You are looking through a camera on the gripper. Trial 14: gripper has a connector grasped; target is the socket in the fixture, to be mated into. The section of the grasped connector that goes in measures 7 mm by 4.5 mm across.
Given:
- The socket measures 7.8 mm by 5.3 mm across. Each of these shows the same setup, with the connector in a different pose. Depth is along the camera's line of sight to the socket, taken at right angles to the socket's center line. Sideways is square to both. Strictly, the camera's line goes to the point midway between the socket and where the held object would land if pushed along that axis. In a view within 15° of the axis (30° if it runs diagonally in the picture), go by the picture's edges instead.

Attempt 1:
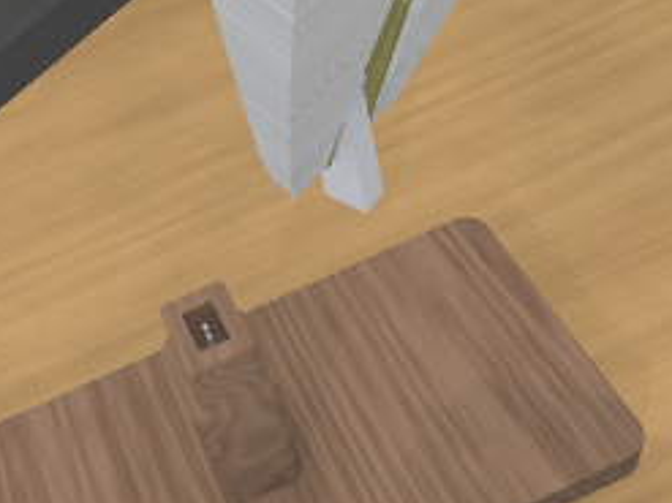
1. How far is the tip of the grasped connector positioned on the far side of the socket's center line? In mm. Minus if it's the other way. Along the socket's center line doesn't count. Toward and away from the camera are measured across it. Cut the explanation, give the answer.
6.3
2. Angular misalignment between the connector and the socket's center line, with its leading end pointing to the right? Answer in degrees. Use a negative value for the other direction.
3
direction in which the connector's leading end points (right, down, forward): [0.27, 0.64, 0.72]

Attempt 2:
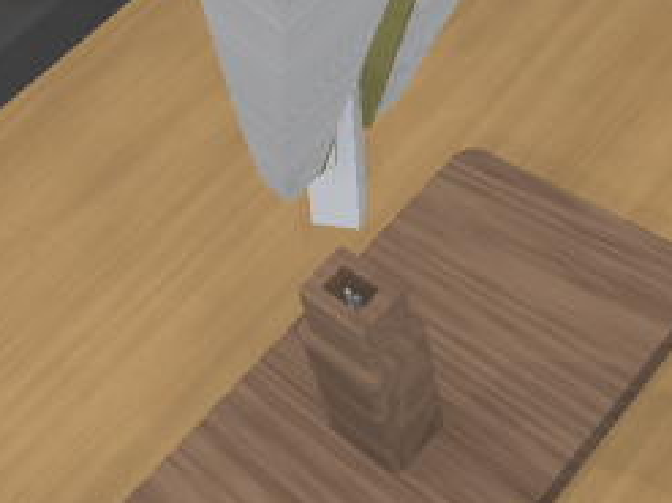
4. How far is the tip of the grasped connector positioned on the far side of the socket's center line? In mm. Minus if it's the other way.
-1.3
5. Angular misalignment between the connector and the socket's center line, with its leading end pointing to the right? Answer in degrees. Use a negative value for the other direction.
-8
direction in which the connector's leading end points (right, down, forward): [0.15, 0.81, 0.56]

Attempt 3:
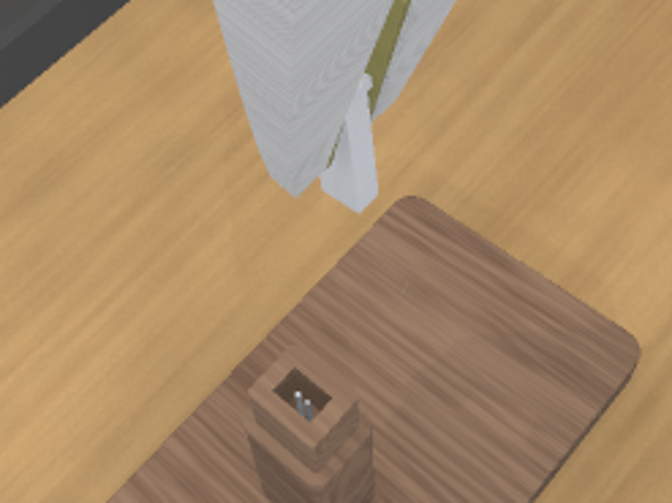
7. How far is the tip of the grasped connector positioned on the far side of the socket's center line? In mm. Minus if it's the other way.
20.5
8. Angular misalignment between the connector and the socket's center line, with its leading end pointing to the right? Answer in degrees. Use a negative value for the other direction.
3
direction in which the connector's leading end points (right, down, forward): [0.22, 0.62, 0.75]

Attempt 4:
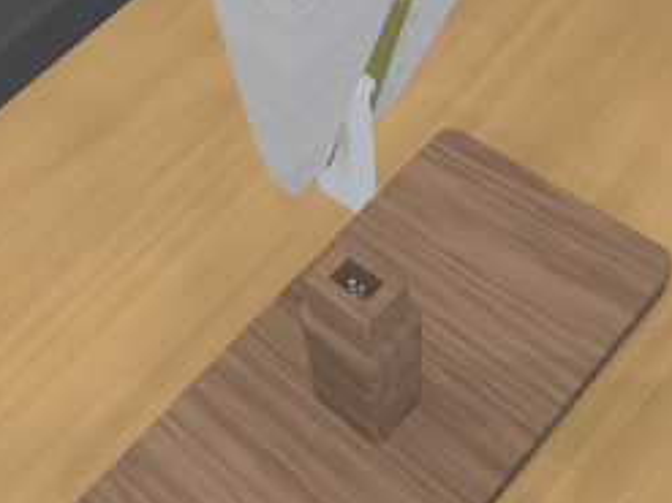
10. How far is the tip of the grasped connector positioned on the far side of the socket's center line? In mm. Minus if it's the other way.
0.0
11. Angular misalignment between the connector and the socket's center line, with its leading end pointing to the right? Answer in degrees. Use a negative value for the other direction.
0
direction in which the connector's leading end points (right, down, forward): [0.19, 0.61, 0.77]

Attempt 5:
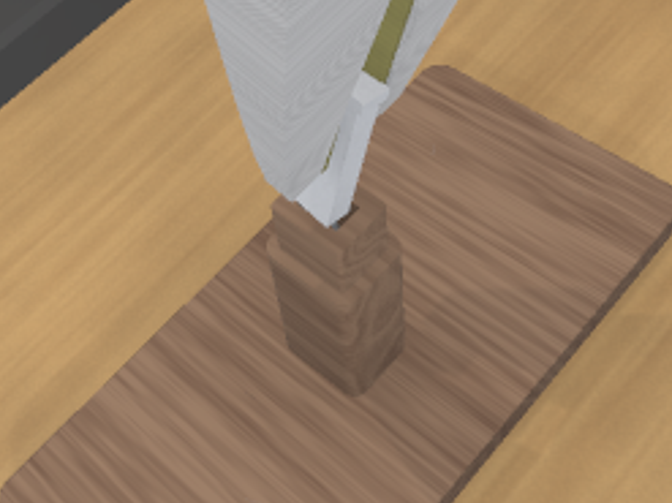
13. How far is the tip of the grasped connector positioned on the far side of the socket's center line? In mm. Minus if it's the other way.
-1.1
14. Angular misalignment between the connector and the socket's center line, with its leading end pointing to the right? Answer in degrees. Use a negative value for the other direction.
-14
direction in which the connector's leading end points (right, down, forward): [-0.05, 0.68, 0.73]

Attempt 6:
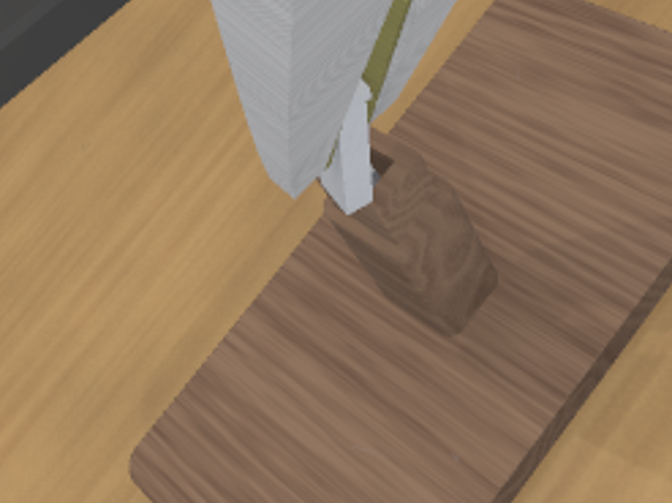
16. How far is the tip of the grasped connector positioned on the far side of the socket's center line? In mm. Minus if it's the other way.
-3.5
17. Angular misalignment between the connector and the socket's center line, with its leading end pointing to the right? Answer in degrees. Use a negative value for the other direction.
-15
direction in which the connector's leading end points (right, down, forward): [0.19, 0.61, 0.77]

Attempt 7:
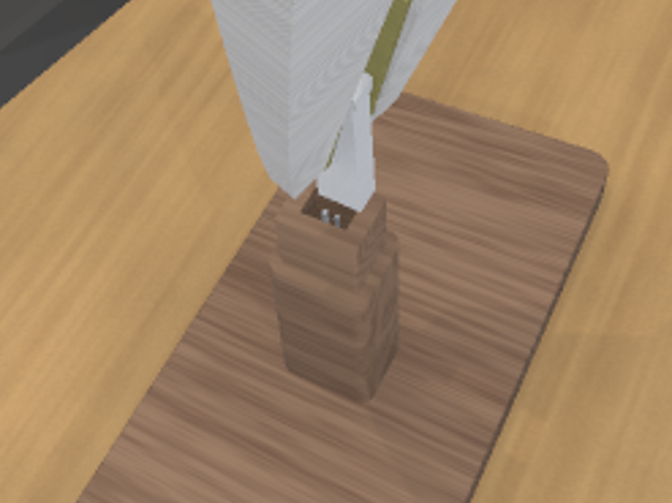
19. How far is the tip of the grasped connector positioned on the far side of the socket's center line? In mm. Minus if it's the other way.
-0.8
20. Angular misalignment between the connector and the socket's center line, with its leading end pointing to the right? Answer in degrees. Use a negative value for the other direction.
1
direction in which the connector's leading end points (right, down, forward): [0.19, 0.61, 0.77]

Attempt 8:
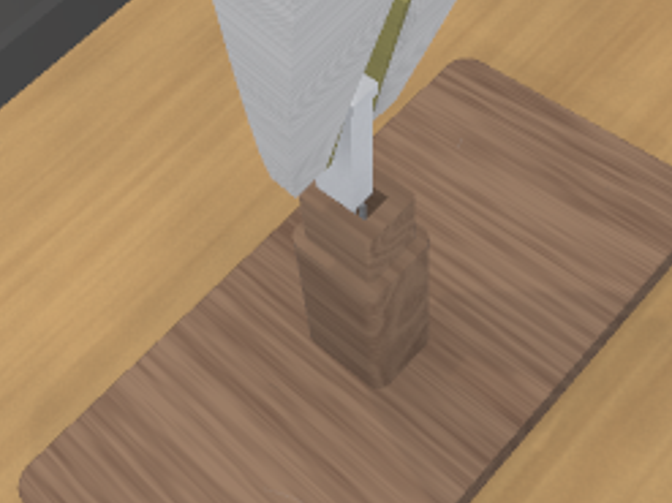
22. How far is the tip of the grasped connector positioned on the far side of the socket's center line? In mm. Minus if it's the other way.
0.7
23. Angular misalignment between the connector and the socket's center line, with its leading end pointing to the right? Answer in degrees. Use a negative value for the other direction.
-2
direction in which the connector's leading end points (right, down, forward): [0.16, 0.59, 0.79]
